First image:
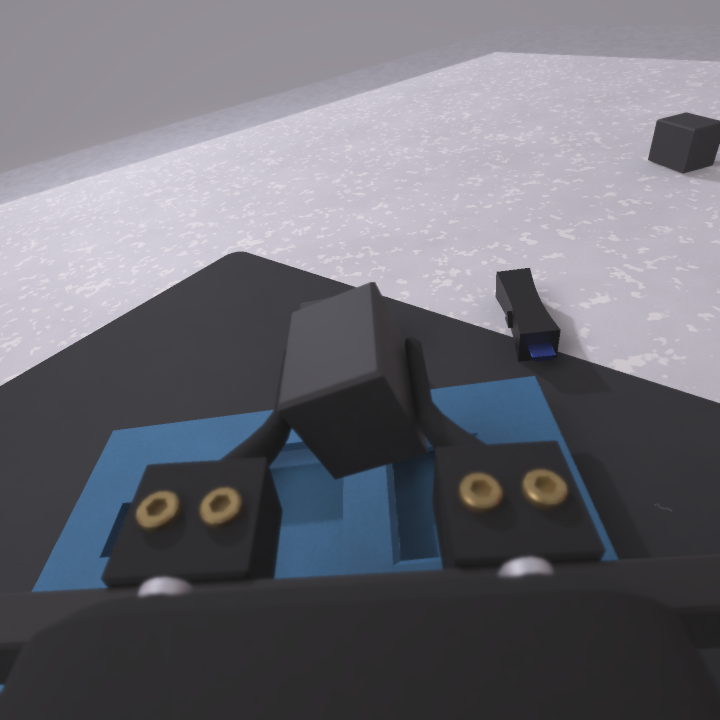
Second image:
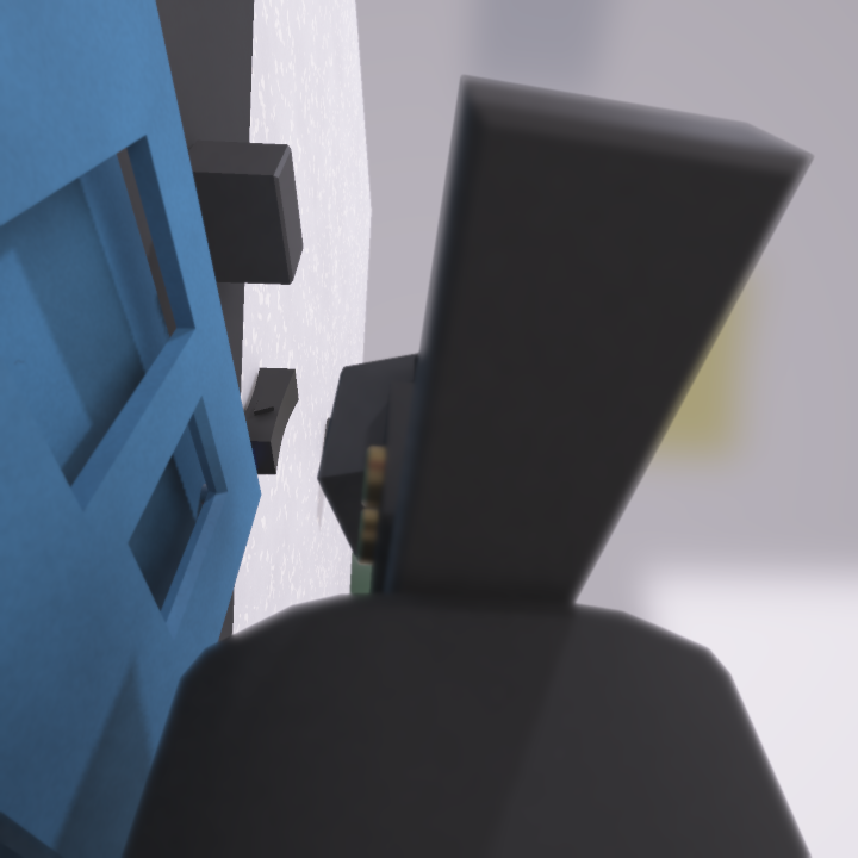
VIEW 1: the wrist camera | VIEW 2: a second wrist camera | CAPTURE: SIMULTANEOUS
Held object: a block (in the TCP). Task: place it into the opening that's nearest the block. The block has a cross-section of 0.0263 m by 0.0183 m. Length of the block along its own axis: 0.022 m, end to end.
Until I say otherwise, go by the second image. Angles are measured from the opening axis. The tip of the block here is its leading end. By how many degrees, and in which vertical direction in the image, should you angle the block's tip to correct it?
9° up
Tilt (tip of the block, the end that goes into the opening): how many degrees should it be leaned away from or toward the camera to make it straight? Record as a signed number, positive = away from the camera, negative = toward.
-12°
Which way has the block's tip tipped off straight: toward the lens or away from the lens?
Away from the lens, by 12°.
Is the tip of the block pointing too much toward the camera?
No
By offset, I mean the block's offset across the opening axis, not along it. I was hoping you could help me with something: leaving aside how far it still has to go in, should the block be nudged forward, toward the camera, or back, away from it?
back
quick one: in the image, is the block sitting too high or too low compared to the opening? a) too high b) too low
a
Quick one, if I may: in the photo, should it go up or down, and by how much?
Down, 9.0 mm
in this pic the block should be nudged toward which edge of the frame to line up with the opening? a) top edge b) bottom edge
b
